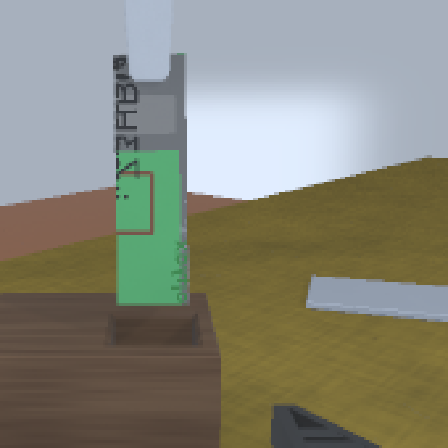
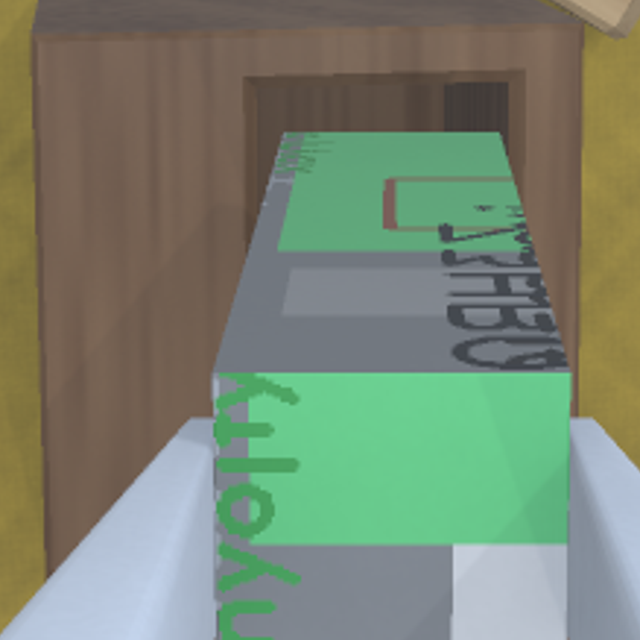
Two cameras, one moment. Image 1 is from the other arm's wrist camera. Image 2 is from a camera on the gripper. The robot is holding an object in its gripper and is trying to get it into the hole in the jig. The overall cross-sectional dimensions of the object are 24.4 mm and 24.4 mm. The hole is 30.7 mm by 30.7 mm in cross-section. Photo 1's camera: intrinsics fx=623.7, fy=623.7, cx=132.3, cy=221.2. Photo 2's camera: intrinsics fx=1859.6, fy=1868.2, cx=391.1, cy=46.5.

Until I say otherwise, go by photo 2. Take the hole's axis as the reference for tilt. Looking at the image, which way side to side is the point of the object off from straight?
Right
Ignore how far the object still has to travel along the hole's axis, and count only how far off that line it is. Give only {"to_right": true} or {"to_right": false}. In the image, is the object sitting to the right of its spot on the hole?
{"to_right": false}
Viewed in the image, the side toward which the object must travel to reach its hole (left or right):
Right
